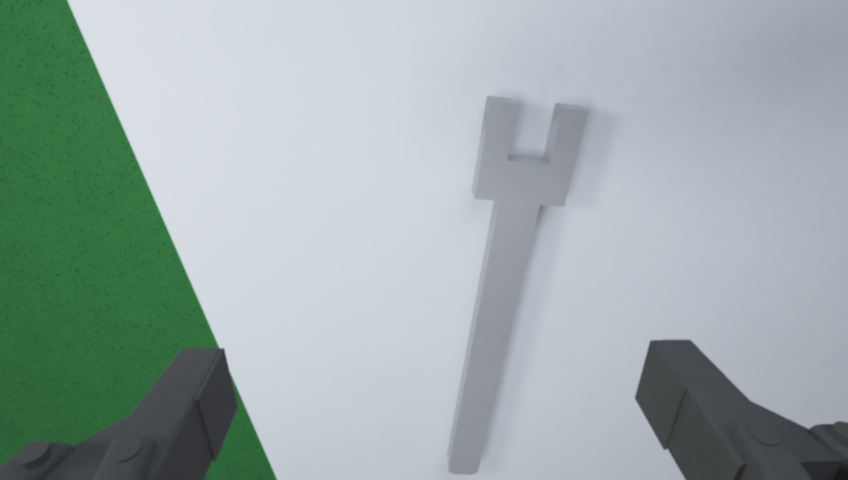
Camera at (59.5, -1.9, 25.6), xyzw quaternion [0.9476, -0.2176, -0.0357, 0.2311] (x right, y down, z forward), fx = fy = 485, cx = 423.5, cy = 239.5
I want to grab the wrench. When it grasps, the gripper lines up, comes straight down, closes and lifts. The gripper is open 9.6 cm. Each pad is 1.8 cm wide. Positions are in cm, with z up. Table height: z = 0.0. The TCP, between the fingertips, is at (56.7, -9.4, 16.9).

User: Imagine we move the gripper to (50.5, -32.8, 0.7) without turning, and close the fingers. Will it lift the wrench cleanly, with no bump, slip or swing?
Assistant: No.
